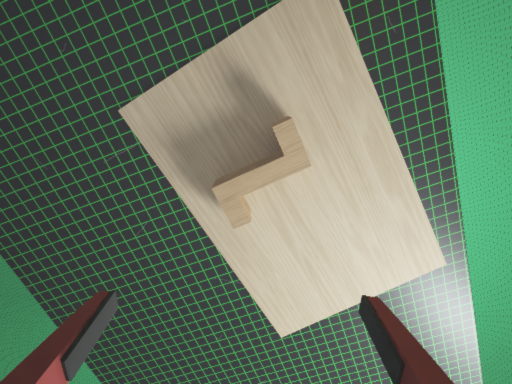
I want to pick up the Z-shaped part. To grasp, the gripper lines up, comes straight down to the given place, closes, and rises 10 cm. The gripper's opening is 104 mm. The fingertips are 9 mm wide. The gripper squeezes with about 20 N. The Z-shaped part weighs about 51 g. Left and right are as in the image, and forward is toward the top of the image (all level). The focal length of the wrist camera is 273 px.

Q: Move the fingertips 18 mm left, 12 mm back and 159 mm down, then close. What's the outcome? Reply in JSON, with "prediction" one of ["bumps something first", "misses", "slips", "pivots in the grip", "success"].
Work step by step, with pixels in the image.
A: Open fingertips: (177, 195) and (282, 198)
Their height above the table: 22 mm
Way in: clear.
The fingers overlap it by 8 mm from their tips.
Width at the pads: 25 mm
Once gripped, the pads press on it about 20° from head-on.
Weight: about 51 g
Center of mass: (260, 173), 38 mm horizontally from the middle of where it's gripped
The pads can hold that.
Answer: {"prediction": "success"}

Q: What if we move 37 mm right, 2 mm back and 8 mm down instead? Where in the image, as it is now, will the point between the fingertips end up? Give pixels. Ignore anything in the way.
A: (321, 291)

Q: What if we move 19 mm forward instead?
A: (238, 262)

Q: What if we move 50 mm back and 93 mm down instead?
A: (246, 269)
